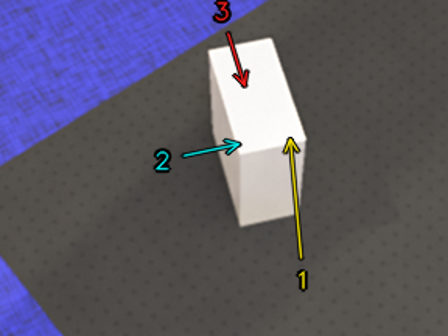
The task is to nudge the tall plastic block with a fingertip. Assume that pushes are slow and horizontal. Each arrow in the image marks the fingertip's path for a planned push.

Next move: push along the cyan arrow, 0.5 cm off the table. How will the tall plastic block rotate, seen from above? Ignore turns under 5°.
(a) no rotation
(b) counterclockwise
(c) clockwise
c
